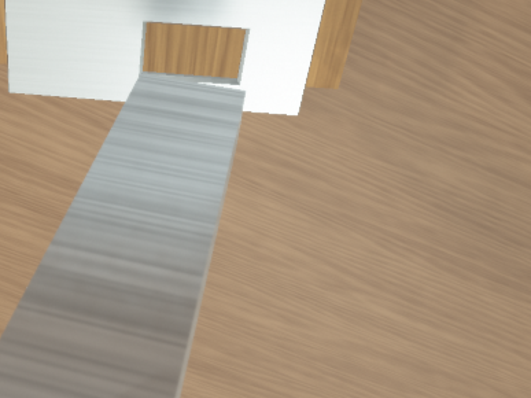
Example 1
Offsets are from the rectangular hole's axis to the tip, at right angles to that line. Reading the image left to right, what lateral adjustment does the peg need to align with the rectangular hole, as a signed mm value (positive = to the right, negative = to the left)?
+1 mm
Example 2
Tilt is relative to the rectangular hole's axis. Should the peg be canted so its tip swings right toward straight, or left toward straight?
Left
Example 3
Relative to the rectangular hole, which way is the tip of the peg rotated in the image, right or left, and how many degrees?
Right, 9 degrees
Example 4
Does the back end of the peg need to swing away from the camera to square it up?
Yes
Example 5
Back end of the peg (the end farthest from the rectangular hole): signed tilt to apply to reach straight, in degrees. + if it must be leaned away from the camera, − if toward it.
8°
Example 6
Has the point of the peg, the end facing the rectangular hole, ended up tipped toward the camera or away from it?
Away from it
